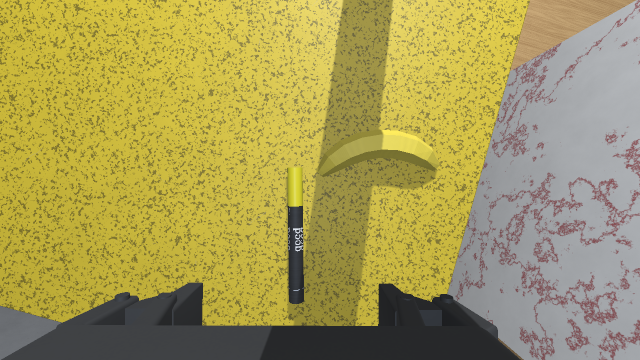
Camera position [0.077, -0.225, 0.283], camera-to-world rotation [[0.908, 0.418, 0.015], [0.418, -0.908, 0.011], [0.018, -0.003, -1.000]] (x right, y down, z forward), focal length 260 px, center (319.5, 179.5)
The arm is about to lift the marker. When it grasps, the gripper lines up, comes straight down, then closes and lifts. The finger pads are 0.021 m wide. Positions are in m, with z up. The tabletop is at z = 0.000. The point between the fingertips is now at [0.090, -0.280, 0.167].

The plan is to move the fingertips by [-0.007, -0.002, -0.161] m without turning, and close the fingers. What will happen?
It's held firmly, and lifts cleanly.
